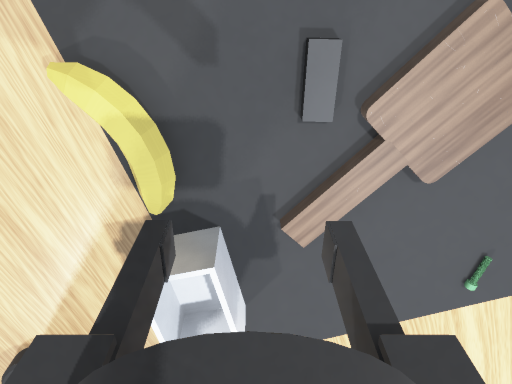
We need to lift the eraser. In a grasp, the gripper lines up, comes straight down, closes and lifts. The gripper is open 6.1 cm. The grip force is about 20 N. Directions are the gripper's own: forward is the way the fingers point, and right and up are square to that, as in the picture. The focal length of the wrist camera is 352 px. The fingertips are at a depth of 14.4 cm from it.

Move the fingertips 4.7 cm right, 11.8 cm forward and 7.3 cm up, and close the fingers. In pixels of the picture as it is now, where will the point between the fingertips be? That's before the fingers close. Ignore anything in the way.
[326, 28]

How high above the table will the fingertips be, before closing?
0.6 cm

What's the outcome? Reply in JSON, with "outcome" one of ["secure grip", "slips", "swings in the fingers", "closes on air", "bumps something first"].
{"outcome": "secure grip"}

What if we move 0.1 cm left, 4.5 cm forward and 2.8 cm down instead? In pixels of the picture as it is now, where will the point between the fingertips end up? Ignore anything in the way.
[246, 232]

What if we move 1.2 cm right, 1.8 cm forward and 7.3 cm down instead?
[269, 329]

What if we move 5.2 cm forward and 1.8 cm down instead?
[249, 211]

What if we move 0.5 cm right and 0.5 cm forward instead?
[261, 231]
